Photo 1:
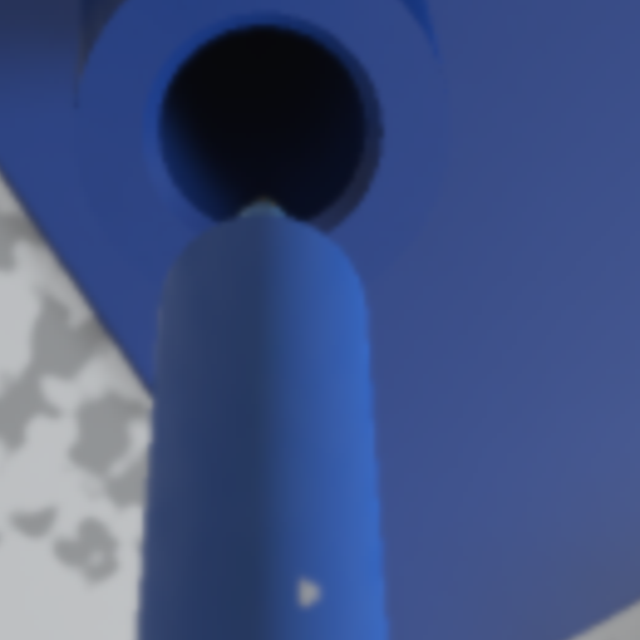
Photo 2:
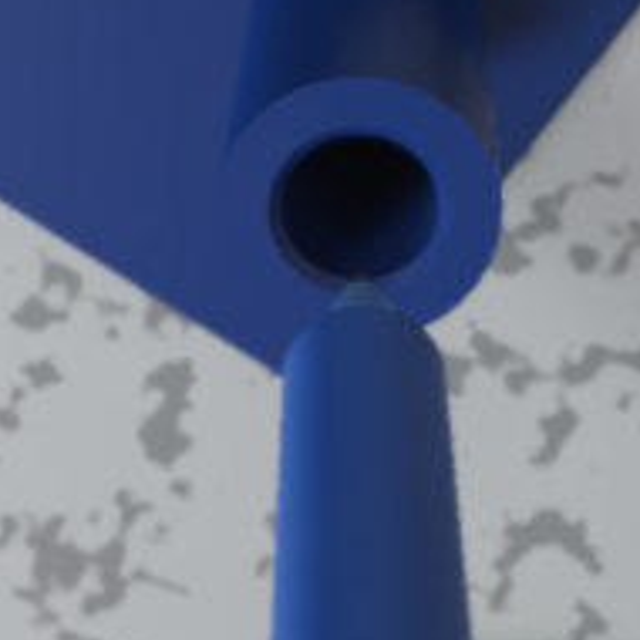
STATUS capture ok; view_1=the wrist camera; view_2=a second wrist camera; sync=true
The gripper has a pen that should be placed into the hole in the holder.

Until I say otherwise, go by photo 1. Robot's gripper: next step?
It's lined up and straight, so guide it straight in.
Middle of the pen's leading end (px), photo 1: [262, 207]
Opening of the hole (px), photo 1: [262, 135]
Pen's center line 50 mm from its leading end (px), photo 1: [260, 589]
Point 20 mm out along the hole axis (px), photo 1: [271, 250]
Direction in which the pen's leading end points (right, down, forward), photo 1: [-0.01, -0.57, 0.82]
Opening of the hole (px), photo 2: [359, 212]
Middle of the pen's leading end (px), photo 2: [361, 279]
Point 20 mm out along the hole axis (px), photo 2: [356, 322]
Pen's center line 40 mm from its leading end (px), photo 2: [369, 555]
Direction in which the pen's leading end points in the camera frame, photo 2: [-0.07, -0.37, 0.93]
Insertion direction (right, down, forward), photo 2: [-0.05, -0.38, 0.92]
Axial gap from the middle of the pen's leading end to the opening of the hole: 12.9 mm
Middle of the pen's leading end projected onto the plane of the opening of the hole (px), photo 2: [363, 211]
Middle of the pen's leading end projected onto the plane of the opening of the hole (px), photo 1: [257, 135]
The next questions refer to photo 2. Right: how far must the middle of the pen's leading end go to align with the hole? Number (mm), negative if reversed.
-0.3
